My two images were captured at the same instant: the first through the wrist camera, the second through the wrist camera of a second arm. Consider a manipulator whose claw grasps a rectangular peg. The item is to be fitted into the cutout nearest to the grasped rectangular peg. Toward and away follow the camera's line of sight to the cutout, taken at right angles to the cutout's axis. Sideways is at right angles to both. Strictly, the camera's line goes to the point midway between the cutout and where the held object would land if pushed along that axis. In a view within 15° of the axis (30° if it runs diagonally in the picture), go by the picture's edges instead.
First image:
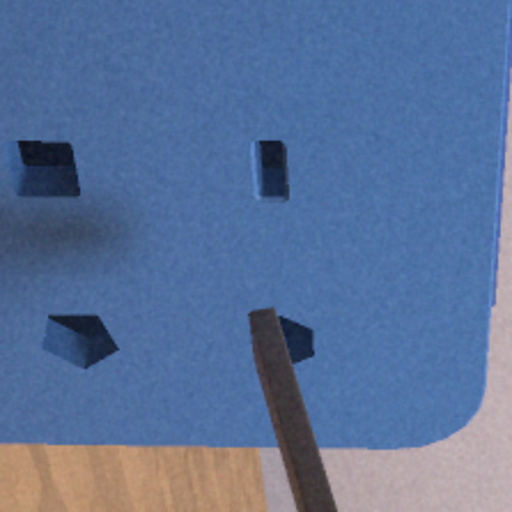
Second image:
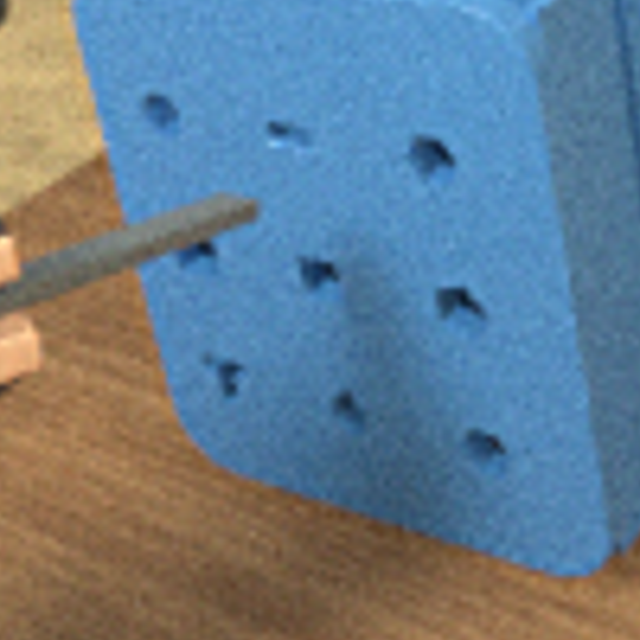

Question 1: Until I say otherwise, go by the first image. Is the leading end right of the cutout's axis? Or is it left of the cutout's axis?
right
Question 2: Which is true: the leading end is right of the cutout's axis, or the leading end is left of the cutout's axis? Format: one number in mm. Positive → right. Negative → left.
1.5
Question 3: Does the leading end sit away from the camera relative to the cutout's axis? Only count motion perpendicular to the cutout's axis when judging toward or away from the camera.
yes
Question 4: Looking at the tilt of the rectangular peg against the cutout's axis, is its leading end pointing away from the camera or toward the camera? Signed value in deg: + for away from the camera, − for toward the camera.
4
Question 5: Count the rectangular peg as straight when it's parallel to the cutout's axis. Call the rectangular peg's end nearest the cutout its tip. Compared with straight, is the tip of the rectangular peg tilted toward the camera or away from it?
The tip is tilted 4° away from the camera.
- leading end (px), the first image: (264, 336)
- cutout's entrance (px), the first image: (270, 171)
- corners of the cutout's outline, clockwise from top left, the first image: (253, 142), (282, 142), (285, 199), (258, 199)
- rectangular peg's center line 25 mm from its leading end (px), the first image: (305, 473)
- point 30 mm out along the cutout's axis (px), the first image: (253, 327)
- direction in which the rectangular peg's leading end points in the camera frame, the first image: [-0.24, -0.75, 0.62]
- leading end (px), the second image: (239, 205)
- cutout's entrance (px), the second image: (289, 136)
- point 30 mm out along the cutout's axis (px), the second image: (183, 220)
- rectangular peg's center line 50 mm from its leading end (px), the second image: (12, 289)
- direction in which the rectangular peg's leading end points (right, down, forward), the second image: [0.61, -0.13, 0.78]
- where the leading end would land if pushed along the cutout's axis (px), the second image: (321, 140)
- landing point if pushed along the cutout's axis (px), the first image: (276, 216)
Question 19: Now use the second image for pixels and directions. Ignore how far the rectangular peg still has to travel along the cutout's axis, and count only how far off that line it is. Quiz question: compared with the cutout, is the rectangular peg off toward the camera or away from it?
Toward it
